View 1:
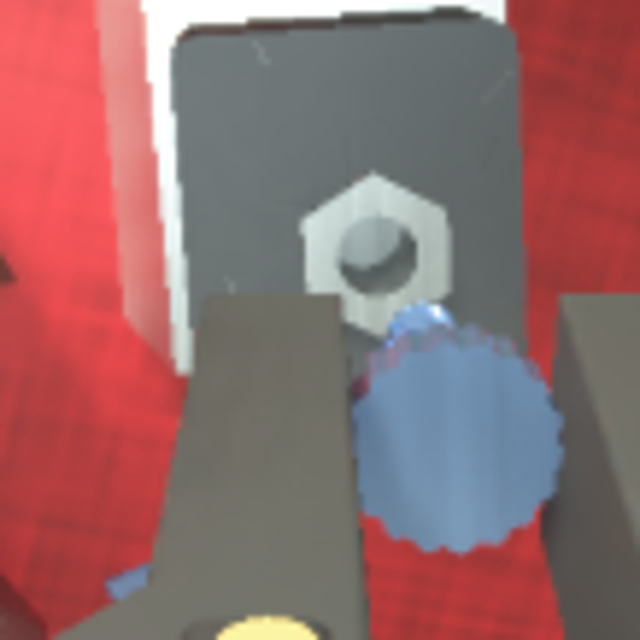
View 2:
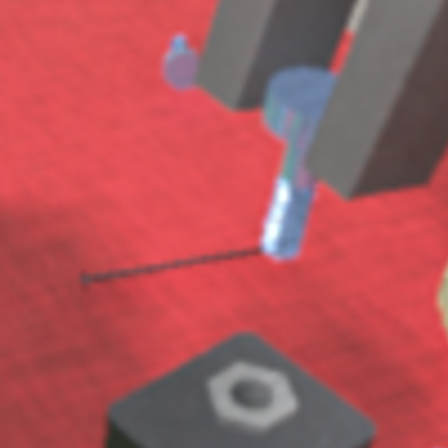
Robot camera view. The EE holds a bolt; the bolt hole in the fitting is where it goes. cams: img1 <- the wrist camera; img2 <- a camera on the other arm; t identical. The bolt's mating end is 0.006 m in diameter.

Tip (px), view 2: [280, 247]
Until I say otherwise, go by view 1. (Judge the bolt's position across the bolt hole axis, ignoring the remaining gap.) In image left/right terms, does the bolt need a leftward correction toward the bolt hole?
Yes
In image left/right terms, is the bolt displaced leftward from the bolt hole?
No
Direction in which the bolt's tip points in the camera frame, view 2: [-0.17, 0.76, 0.63]
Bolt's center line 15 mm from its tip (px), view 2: [301, 166]
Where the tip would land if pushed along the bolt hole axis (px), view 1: [386, 270]
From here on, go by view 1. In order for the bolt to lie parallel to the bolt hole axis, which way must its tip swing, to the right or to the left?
Left
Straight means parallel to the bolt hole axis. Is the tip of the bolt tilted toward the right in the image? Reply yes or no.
yes
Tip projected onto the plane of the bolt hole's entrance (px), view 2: [254, 388]
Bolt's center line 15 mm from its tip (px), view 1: [438, 393]
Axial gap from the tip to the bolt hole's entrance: 29 mm
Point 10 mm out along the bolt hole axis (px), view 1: [387, 276]
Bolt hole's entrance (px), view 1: [377, 256]
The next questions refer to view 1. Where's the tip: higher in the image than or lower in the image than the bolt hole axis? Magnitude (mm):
Lower, 1 mm
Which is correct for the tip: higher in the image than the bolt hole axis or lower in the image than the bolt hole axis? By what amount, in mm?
Lower, 1 mm
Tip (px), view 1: [421, 338]
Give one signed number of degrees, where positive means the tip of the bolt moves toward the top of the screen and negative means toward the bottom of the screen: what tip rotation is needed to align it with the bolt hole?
-3
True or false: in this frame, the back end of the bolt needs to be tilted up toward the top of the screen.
True
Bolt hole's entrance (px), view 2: [252, 394]
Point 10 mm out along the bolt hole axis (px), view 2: [260, 349]
